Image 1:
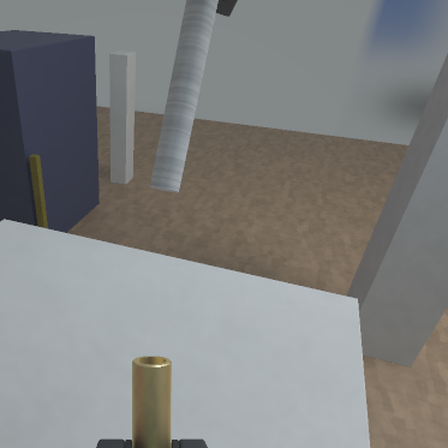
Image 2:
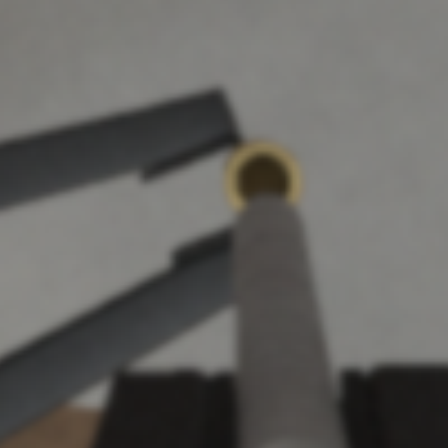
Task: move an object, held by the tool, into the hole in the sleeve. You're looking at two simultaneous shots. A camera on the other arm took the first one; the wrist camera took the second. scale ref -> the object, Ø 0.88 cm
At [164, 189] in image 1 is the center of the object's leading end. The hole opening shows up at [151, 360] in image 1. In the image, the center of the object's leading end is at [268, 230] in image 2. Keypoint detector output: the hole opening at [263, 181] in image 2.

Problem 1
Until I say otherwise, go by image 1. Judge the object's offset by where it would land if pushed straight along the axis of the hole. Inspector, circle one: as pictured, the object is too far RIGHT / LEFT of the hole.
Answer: Right

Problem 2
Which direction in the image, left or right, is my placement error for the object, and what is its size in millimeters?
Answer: Right, 4 mm

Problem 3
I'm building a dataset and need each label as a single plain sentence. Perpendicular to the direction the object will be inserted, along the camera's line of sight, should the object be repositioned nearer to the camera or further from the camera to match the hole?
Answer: It should be repositioned further from the camera.

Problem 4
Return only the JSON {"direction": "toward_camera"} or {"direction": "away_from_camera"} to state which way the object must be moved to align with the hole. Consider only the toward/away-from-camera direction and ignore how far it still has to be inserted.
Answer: {"direction": "away_from_camera"}

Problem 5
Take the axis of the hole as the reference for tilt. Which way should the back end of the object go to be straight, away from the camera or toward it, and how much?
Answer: Away from the camera, 4.0 degrees.

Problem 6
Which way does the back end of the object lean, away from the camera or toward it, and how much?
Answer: Toward the camera, 4.0 degrees.
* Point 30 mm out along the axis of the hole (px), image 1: [152, 265]
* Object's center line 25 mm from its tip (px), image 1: [181, 102]
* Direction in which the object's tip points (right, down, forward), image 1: [-0.19, 0.97, 0.16]
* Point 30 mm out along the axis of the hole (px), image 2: [268, 188]
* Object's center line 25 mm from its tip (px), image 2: [275, 294]
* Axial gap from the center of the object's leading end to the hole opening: 0.053 m
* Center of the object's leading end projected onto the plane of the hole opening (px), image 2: [258, 208]
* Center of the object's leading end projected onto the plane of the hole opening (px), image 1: [163, 362]
